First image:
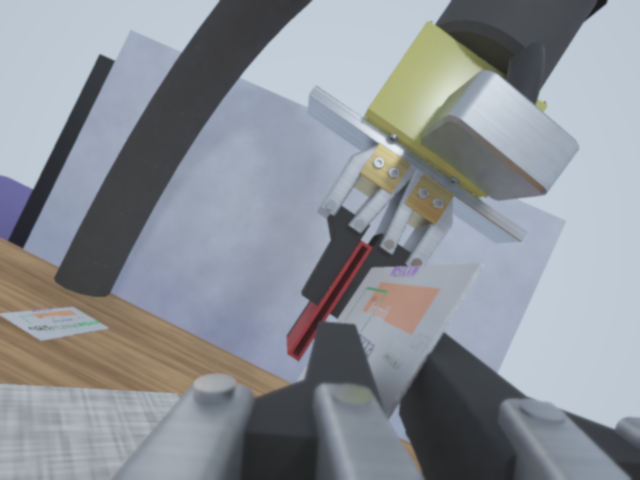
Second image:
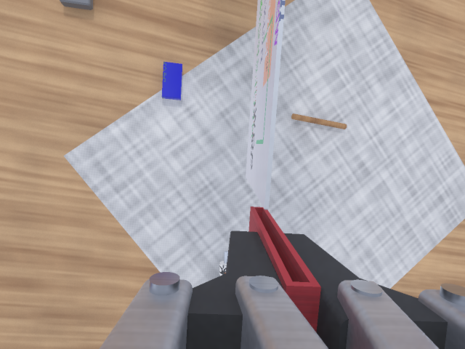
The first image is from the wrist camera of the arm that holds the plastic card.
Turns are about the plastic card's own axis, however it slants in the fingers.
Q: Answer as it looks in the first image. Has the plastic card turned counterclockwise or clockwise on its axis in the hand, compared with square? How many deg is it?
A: Clockwise, 30°
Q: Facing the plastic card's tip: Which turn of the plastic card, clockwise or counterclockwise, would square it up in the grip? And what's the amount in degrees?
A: Clockwise, 30°
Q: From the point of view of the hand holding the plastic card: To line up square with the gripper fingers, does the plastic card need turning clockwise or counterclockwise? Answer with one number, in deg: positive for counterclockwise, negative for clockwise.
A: 30
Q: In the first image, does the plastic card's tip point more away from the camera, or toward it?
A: Away
